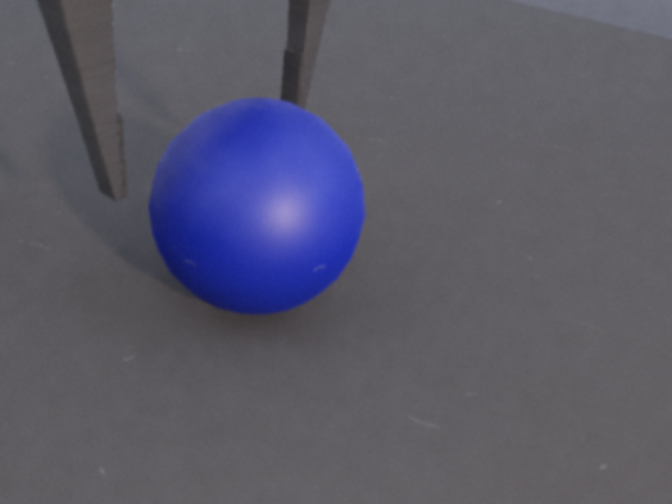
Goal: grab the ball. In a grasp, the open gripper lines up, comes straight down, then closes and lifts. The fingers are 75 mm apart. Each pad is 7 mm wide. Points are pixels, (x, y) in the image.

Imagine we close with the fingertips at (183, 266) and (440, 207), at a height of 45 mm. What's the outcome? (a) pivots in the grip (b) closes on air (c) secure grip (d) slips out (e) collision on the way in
b
